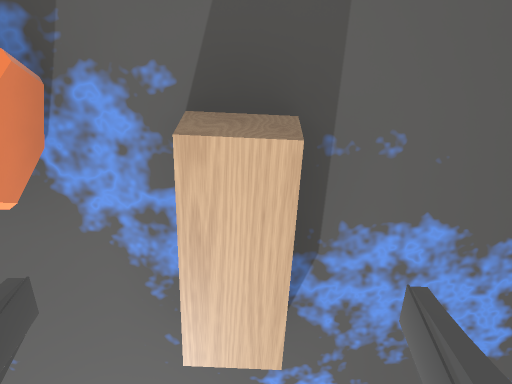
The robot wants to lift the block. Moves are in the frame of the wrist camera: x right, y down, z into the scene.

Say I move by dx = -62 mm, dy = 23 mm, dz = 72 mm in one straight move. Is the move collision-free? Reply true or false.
true

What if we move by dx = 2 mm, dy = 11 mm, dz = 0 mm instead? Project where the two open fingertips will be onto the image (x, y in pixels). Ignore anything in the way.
(43, 336) and (411, 345)
